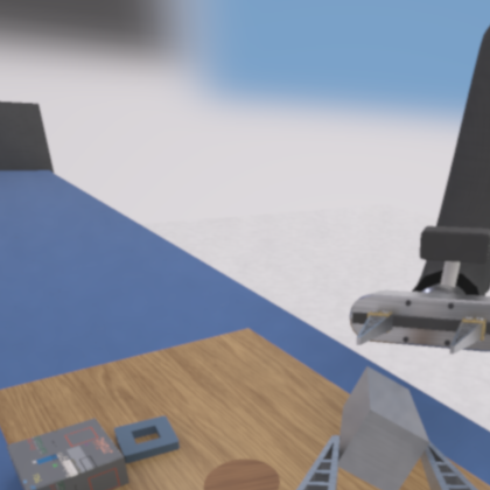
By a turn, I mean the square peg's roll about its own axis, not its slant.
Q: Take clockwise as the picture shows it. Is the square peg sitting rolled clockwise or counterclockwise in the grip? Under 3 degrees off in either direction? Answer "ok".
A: clockwise

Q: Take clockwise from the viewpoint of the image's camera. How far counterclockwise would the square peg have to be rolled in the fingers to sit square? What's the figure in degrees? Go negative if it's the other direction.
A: +28

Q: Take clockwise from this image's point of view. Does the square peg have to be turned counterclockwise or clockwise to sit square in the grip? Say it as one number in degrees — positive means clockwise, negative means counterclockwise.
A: -28

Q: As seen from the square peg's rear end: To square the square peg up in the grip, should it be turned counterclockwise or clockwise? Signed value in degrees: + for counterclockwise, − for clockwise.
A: +28
